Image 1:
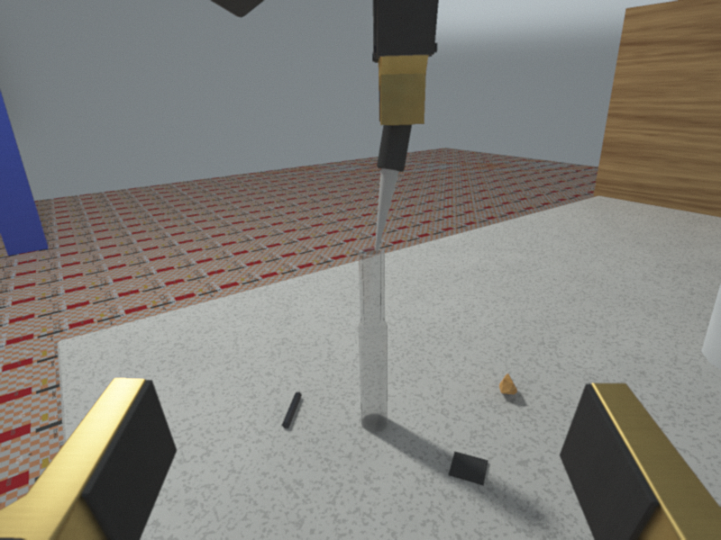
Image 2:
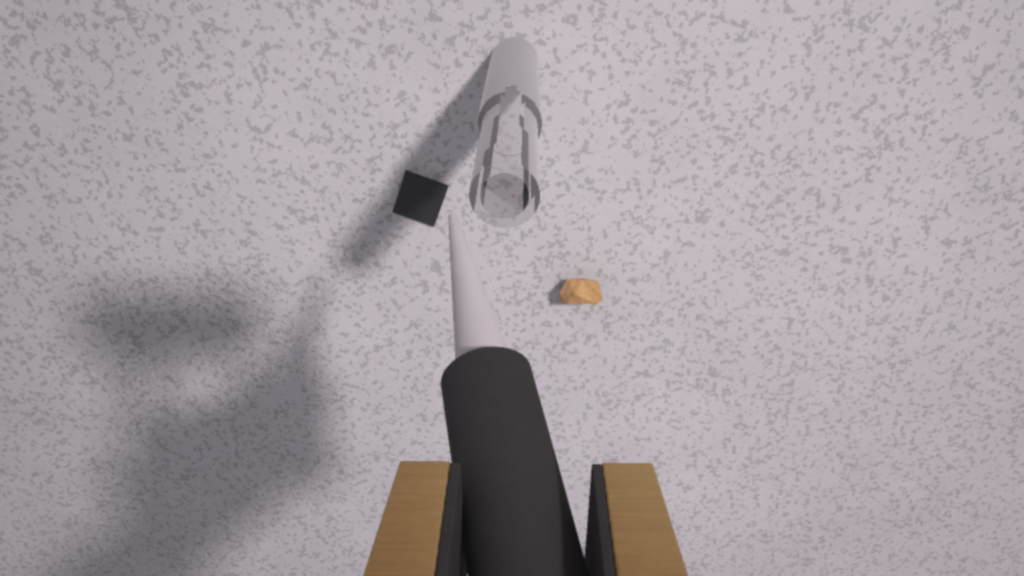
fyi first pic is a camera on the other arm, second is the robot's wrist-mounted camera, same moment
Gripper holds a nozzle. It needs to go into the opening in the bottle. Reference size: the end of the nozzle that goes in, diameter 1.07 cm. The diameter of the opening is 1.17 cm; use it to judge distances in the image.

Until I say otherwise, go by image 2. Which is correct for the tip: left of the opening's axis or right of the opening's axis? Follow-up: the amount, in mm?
Left, 11.3 mm

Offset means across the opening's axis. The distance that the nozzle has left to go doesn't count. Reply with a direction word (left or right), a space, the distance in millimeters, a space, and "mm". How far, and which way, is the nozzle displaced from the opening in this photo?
left 11.3 mm

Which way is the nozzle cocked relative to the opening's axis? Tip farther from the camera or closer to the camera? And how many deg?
Closer, 8 deg

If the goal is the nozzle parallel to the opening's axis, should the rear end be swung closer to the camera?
Yes

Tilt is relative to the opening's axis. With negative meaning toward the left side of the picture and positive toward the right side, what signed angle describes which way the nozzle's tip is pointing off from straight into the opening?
-13°

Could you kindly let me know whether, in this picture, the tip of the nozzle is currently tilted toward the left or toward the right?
The tip is tilted toward the left.

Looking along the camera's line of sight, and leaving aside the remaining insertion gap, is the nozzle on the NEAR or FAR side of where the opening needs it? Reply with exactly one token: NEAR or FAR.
FAR

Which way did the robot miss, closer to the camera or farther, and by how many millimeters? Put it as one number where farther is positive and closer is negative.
+5.1 mm
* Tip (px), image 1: [376, 250]
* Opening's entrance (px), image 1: [371, 251]
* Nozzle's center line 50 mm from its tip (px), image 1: [390, 167]
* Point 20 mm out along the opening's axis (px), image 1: [370, 221]
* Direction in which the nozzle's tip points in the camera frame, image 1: [-0.16, 0.97, 0.17]
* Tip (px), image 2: [452, 216]
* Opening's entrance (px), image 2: [504, 196]
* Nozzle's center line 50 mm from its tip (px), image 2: [486, 379]
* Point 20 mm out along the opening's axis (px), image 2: [501, 234]
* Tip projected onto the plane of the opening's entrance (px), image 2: [454, 207]
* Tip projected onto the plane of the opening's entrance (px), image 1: [376, 258]
